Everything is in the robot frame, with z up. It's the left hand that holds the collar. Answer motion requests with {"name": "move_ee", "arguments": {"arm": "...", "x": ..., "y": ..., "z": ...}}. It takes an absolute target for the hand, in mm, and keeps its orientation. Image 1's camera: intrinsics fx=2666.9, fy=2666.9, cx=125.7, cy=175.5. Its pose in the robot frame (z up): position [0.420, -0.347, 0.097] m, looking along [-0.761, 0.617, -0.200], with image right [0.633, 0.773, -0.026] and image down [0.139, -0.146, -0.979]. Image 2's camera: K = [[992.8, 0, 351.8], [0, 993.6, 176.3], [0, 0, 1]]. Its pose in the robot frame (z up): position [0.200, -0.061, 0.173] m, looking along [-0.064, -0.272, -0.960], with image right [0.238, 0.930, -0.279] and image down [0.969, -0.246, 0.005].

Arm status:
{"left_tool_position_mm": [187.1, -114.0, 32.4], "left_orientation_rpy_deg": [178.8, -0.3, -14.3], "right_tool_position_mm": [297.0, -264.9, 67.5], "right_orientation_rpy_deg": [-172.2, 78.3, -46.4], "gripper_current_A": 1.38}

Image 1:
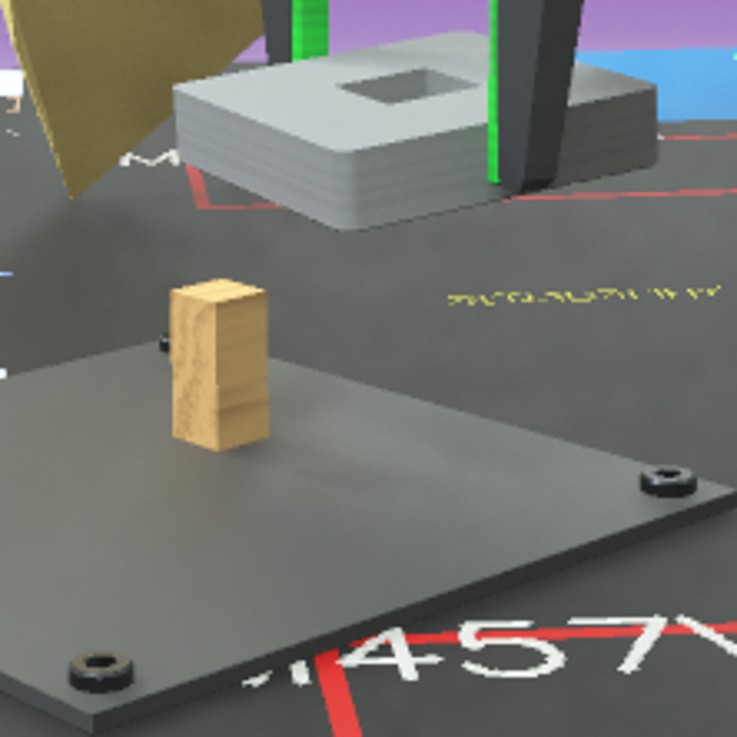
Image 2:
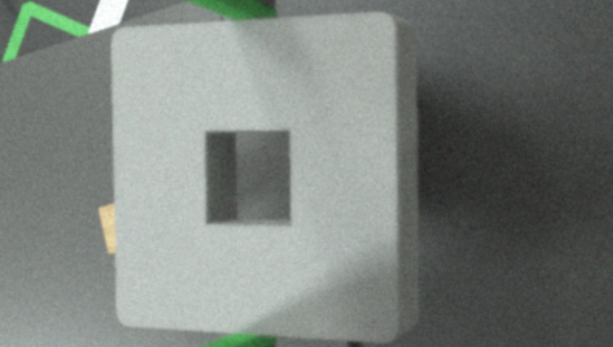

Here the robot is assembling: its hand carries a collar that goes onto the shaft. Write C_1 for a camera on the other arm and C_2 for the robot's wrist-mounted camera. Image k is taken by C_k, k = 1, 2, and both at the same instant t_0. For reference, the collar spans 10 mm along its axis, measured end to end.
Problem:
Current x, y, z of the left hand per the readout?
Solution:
[187.1, -114.0, 32.4]

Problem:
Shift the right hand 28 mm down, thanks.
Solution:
{"name": "move_ee", "arguments": {"arm": "right", "x": 297.0, "y": -264.9, "z": 39.5}}
